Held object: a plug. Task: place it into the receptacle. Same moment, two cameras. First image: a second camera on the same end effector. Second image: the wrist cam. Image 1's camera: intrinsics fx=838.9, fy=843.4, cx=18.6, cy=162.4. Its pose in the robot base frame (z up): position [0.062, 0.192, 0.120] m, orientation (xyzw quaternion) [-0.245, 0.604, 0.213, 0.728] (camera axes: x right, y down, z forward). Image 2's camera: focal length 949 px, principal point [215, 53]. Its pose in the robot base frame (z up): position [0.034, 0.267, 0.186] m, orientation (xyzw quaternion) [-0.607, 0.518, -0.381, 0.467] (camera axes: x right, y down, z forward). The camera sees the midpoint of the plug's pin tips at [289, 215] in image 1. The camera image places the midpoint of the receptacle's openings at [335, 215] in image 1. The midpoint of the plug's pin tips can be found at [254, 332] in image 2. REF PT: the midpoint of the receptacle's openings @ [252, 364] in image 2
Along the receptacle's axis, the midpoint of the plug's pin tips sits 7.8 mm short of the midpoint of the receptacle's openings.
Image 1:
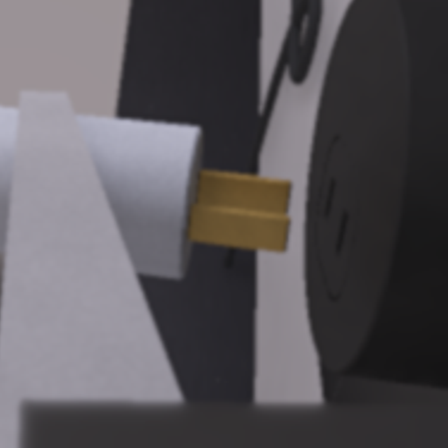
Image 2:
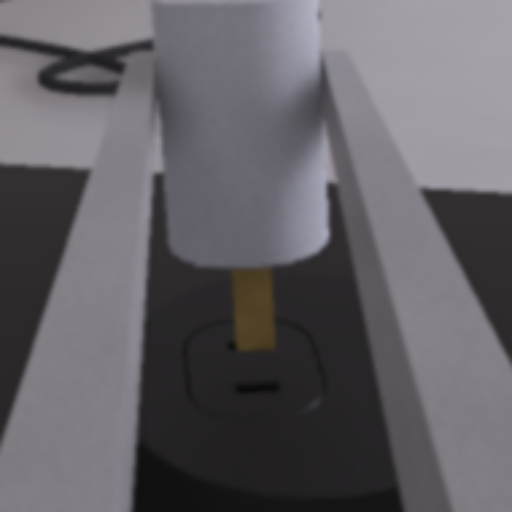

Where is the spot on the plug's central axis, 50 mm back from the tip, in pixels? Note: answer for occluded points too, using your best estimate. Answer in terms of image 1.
[9, 180]
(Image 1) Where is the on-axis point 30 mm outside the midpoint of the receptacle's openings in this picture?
[158, 197]
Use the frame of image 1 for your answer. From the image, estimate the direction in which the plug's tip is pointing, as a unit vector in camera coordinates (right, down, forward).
[0.96, 0.11, -0.27]
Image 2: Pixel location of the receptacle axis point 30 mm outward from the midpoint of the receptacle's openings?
[250, 207]
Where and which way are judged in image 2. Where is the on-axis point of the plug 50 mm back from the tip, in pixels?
[236, 42]
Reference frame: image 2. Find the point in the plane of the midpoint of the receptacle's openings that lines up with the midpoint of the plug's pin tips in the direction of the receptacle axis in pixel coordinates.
[254, 372]
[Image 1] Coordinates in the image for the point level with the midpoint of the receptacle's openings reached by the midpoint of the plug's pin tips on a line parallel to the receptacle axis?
[337, 221]
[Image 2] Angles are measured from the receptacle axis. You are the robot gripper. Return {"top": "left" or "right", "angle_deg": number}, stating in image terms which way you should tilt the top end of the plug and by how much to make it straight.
{"top": "right", "angle_deg": 2.6}
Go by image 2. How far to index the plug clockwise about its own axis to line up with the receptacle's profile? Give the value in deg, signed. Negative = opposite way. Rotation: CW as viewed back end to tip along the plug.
-3.4
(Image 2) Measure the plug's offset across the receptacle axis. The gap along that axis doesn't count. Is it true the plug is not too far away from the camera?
Yes
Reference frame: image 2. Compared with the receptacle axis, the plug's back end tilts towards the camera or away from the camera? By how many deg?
away, 6.6°
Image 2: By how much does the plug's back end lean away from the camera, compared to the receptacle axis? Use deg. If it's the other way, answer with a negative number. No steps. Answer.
+6.6
